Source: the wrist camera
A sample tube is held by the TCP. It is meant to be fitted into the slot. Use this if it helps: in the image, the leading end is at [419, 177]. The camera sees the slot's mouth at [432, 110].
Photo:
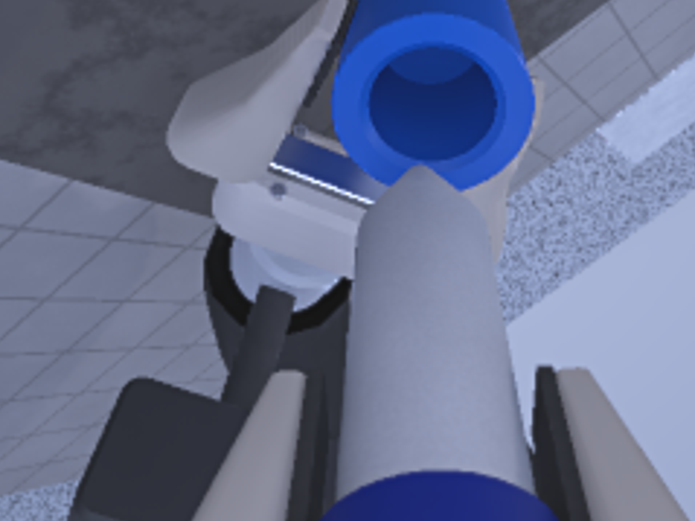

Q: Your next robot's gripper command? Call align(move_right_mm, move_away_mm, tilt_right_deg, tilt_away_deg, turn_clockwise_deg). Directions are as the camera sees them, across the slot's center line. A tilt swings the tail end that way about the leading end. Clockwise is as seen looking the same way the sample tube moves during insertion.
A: align(2.7, -15.1, -1, 1, 0)

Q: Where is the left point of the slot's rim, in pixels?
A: [367, 111]

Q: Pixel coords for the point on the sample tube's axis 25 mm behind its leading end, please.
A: [423, 255]

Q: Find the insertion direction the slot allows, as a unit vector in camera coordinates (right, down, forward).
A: [0.02, -0.43, 0.90]

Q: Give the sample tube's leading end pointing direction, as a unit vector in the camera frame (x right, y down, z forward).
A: [0.00, -0.42, 0.91]

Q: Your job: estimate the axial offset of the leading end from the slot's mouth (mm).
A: 0.2 mm

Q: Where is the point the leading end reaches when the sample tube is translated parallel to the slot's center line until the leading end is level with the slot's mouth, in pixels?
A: [419, 176]

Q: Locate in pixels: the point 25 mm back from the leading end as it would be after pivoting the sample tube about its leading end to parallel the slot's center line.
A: [419, 256]
